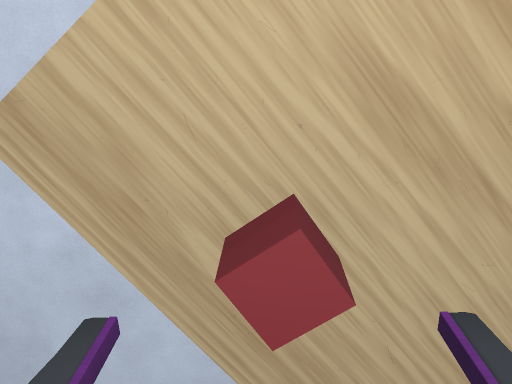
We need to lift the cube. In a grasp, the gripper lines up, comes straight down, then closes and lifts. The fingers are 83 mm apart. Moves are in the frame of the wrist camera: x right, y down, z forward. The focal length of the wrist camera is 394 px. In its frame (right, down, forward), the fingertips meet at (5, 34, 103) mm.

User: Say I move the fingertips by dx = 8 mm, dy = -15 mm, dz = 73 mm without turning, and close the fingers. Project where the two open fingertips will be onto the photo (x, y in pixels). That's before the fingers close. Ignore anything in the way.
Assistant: (194, 237) and (380, 233)

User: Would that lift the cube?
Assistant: No.

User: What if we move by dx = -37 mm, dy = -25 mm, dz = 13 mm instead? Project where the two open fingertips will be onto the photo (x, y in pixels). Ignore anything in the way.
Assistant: (9, 225) and (288, 218)

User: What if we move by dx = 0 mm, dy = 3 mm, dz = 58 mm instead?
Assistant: (168, 284) and (371, 280)
